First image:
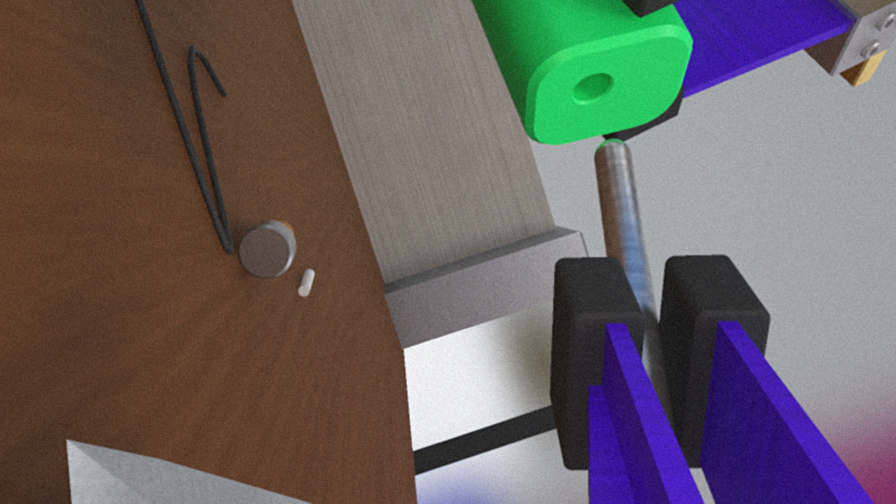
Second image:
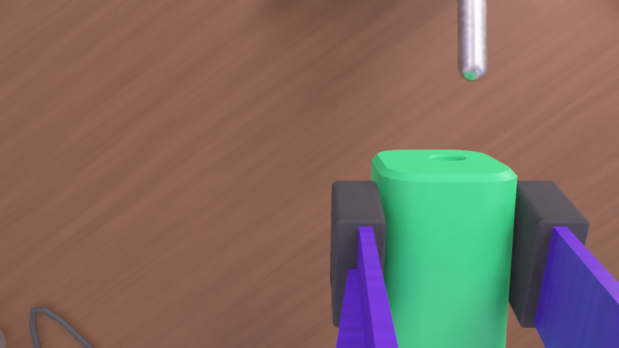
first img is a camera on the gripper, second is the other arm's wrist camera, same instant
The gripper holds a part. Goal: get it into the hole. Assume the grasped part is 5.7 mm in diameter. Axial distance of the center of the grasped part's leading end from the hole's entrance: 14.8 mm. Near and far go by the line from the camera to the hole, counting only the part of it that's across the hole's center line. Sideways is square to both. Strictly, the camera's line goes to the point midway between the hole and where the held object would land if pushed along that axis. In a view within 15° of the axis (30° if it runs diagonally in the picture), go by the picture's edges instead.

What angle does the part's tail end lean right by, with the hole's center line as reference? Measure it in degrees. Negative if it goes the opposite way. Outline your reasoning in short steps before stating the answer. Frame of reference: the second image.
Tip at x=472, y=80
10 mm back along its center line: x=472, y=31
If it were straight, that would be at x=475, y=28
The difference has a component of 2.9 px left
At about 5.28 px/mm, that's 2.9 / 5.28 = 0.5 mm
Its tail end leans asin(0.5 / 10) = 3° that way, so its tip points right
Final answer: -3

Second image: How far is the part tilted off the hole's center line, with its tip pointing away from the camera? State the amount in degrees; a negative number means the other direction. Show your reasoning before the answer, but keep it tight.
If it were straight, the part would be seen about 88° from end-on
It's seen about 102° from end-on
Its tail end leans 102 - 88 = 14° farther from the camera, so its tip points closer to the camera
Final answer: -14

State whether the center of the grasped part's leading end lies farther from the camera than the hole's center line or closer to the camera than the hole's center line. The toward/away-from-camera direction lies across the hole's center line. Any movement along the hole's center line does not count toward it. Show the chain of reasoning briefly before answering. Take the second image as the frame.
The second image: tip at x=472, y=80, hole at x=447, y=157
The first image: tip at x=610, y=143, hole at x=592, y=89
Let g be the gap along the axis, d the offset away from the second image's camera, and s the offset to the right in the second image
s ≈ 4.1 mm
In the second image it looks 15.3 mm out along the axis: 0.99 g + 0.16 d = 15.3
In the first image it looks -1.0 mm across the axis (right is positive): -0.8 d + 0.6 s = -1.0
Solving: g = 14.8 mm, d = 4.3 mm
Final answer: Farther

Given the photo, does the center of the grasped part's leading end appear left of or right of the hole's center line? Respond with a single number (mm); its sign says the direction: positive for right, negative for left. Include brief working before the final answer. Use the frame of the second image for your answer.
Tip at x=472, y=80, hole at x=447, y=157
Gap along the axis ≈ 14.8 mm
Pushed straight in, it lands at x=468, y=154
Its miss has a component of 21.1 px right
Scale that way ≈ 5.16 px/mm
Offset = 21.1 / 5.16 = 4.1 mm
Final answer: 4.1
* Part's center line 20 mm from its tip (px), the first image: x=627, y=257
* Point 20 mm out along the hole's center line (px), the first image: x=638, y=184
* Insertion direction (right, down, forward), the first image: [-0.27, -0.83, 0.50]
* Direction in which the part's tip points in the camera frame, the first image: [-0.02, -0.86, 0.51]
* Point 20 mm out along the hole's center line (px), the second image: x=452, y=54
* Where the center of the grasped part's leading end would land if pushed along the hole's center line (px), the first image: x=577, y=72
